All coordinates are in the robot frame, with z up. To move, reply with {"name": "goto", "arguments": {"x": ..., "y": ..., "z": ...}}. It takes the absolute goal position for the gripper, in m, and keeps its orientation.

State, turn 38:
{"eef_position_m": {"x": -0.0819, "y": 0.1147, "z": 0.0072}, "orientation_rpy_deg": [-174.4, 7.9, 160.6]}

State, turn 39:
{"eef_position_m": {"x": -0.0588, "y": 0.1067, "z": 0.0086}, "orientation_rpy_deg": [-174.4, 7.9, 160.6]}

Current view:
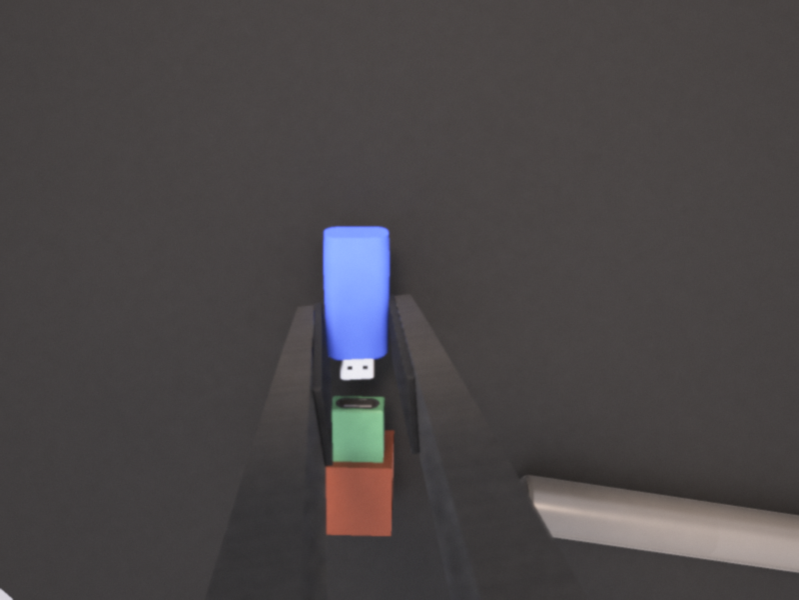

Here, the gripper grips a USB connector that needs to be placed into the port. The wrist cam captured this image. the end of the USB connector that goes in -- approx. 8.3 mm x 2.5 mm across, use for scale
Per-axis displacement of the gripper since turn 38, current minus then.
{"x": 0.0231, "y": -0.0080, "z": 0.0014}
